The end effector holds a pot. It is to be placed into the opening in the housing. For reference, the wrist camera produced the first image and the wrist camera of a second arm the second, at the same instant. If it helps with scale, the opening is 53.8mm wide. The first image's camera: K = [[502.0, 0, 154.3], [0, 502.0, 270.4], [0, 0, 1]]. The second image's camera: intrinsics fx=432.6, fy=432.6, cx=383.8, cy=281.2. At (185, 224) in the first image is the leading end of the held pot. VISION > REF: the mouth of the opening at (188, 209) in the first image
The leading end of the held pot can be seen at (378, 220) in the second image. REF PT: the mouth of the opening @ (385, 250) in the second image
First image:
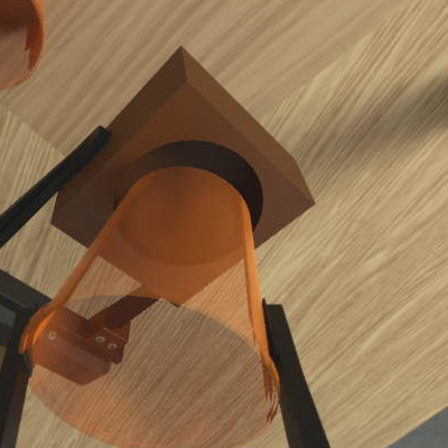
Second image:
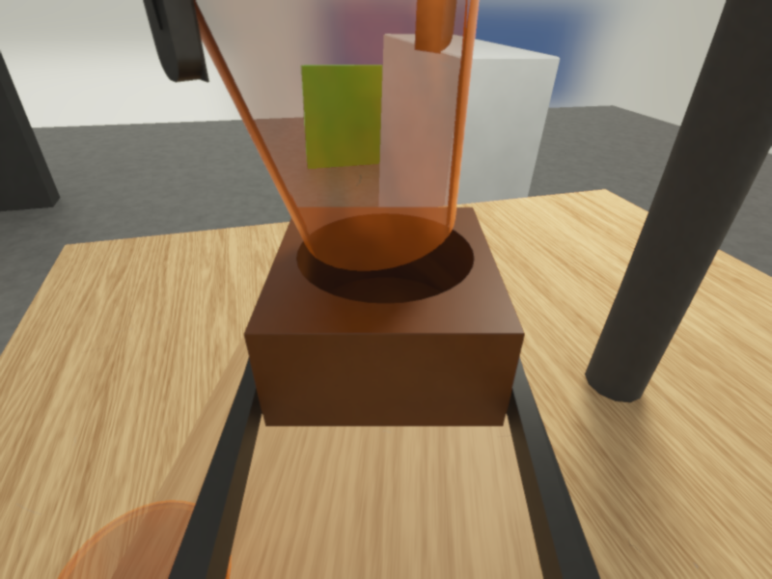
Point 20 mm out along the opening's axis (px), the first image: (192, 243)
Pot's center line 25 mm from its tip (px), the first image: (173, 271)
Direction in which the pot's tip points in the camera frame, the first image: [0.19, -0.65, 0.74]
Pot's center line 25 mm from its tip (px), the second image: (363, 138)
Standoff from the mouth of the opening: 10 mm
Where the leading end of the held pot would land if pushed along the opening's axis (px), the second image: (378, 251)
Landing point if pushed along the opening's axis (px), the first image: (183, 206)

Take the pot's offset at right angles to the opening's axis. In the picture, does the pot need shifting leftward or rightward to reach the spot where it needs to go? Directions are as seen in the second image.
It needs shifting rightward.

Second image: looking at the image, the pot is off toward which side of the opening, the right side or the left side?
the left side

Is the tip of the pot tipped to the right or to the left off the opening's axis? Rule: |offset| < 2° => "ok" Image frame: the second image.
Right

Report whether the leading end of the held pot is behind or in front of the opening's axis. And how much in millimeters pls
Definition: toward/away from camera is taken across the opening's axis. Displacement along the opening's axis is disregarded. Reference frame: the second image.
0 mm

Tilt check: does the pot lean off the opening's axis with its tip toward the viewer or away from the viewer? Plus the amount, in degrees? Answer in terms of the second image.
8° away
